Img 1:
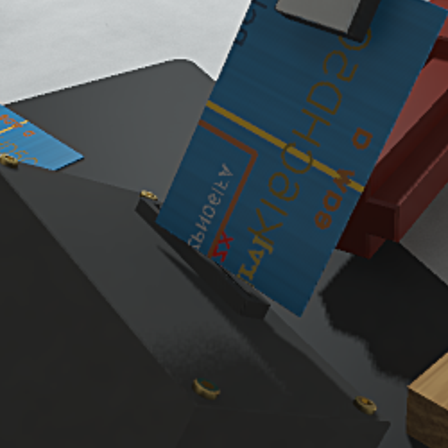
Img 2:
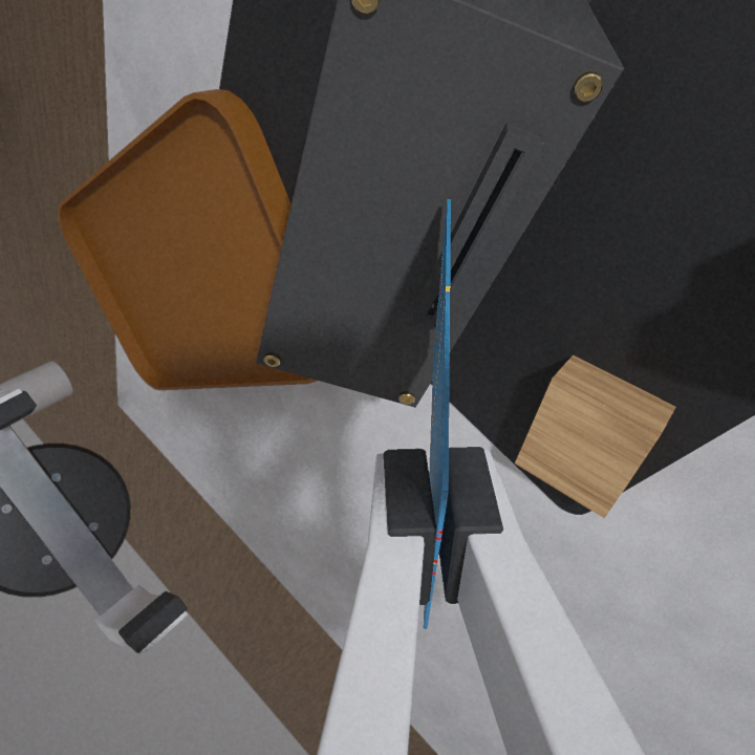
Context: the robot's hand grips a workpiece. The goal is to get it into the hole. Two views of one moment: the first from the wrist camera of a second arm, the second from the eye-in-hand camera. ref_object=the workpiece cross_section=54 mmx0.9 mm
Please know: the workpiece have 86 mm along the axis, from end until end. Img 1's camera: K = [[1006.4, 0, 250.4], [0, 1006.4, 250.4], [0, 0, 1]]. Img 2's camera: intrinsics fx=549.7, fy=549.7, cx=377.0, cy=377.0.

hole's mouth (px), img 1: (201, 247)
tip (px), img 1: (224, 268)
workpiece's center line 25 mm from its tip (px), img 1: (262, 186)
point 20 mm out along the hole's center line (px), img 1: (231, 186)
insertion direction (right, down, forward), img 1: [-0.43, 0.86, 0.26]
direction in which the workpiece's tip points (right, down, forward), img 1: [-0.41, 0.88, 0.24]
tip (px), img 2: (441, 285)
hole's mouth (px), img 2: (468, 245)
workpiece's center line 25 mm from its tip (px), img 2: (439, 344)
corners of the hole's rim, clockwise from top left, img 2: (513, 152), (520, 155), (433, 316), (428, 314)
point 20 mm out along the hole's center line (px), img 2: (469, 292)
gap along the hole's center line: 1.1 mm
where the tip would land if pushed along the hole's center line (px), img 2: (441, 283)
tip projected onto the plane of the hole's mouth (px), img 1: (222, 271)
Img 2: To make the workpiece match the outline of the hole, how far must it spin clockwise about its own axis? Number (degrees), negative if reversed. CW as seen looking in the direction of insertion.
19
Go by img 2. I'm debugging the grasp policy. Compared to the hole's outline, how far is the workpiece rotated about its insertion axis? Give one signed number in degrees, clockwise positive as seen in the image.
-19°
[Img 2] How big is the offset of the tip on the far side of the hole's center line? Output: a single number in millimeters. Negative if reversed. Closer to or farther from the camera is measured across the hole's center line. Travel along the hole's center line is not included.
12.7
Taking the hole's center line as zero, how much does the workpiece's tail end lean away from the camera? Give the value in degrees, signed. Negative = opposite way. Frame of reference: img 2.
-2
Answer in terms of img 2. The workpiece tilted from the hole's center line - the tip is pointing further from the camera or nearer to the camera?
further
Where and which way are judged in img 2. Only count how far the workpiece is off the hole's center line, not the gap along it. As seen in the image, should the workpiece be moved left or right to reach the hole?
Right
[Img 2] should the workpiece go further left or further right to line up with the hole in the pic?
further right
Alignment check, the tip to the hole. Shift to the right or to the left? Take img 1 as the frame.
left
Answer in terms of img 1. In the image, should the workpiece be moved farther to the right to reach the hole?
No
